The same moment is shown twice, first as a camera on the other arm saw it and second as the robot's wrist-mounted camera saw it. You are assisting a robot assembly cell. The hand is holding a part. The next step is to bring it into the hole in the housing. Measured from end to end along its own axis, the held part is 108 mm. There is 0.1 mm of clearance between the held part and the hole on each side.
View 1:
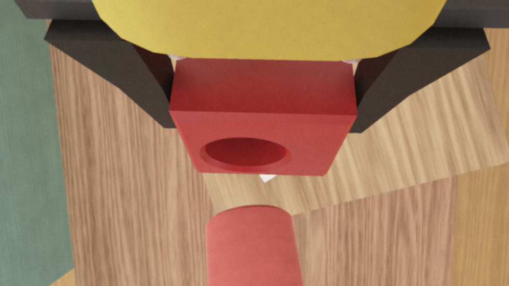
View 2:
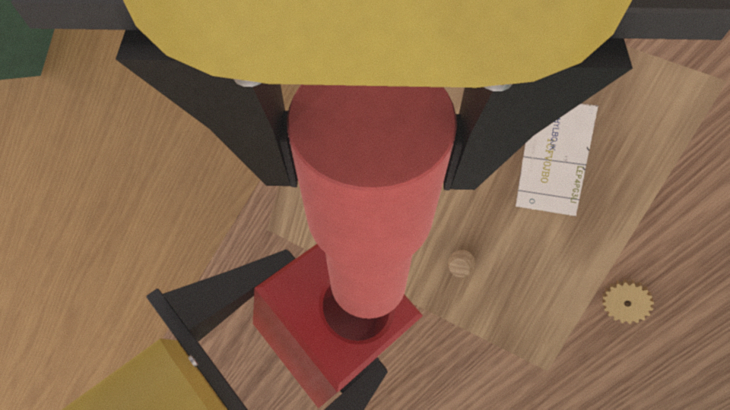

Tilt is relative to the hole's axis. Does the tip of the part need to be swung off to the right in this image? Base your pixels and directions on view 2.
No.
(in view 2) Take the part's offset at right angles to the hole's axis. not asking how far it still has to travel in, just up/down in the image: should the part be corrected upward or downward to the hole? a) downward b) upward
a
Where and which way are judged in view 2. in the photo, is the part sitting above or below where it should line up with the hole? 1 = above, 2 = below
1
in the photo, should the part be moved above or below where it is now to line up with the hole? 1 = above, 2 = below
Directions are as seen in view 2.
2
